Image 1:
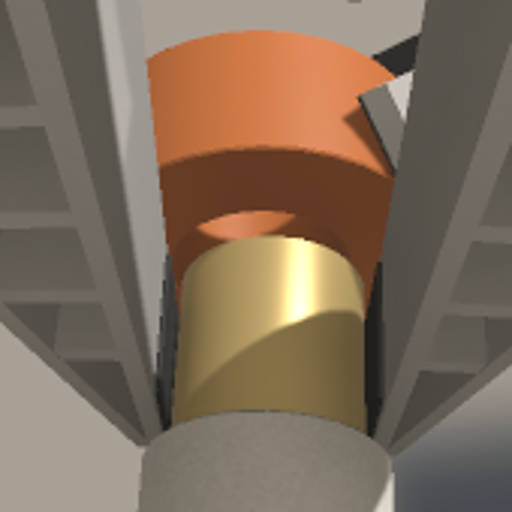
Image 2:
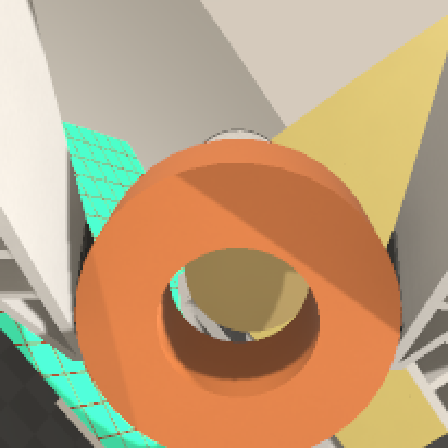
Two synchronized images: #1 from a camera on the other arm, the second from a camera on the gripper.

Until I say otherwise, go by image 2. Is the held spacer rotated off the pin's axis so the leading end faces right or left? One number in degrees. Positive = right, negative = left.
2
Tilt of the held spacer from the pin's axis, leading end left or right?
right
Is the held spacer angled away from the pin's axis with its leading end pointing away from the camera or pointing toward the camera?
toward
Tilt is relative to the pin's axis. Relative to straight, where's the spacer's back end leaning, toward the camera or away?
It's leaning away from the camera.
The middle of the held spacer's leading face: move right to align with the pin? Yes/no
yes
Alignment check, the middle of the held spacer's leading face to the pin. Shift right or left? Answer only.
right
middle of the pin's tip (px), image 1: (272, 290)
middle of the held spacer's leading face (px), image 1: (259, 265)
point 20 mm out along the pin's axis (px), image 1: (276, 174)
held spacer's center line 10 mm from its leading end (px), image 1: (258, 206)
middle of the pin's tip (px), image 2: (251, 270)
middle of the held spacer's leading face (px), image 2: (239, 278)
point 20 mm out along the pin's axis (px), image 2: (256, 307)
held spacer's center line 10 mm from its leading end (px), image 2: (238, 300)
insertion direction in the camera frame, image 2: [-0.01, -0.43, 0.90]
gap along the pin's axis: 5.0 mm
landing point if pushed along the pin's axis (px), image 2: (238, 270)
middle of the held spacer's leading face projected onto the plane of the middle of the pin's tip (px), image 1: (258, 296)
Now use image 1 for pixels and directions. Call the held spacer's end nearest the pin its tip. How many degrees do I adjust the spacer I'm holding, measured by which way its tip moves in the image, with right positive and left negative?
-3°
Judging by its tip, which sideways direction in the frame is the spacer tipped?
Right
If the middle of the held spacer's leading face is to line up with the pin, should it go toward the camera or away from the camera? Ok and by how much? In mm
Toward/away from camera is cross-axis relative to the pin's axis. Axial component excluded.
1.4 mm toward
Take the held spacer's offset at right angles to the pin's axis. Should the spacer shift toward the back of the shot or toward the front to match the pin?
Toward the front
